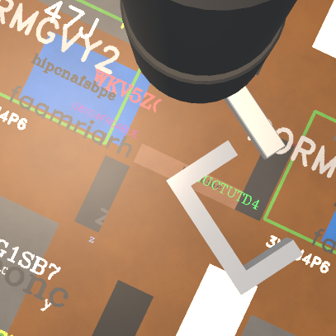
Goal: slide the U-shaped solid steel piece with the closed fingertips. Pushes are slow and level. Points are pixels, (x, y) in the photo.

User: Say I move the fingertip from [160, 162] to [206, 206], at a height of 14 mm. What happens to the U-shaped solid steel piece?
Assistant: It slides along with almost no turn.
